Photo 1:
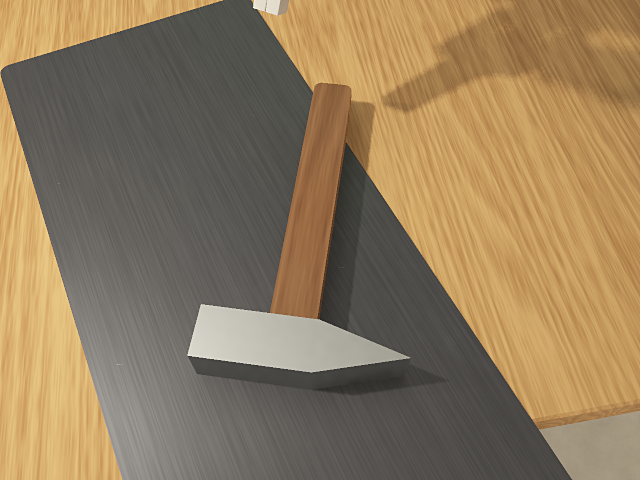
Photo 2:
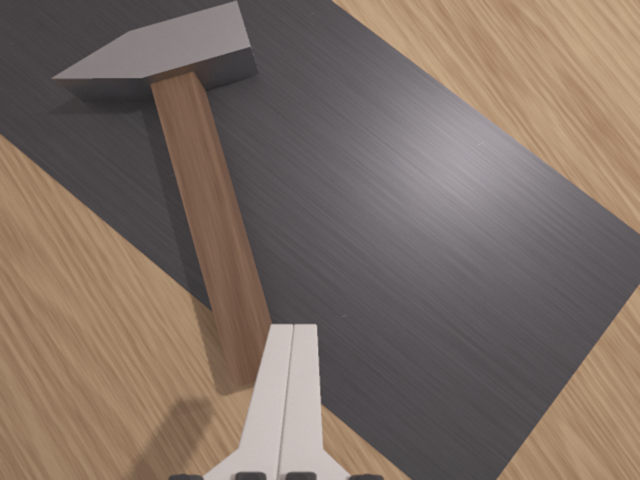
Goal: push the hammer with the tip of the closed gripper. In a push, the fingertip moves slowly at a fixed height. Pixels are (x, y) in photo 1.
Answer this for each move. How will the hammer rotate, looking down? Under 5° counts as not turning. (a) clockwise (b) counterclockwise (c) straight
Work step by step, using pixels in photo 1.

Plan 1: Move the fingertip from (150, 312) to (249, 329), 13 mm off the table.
Center of mass: (285, 333)
The line of the push goes through the center of mass.
That leaves almost no lever to turn it.
Answer: c
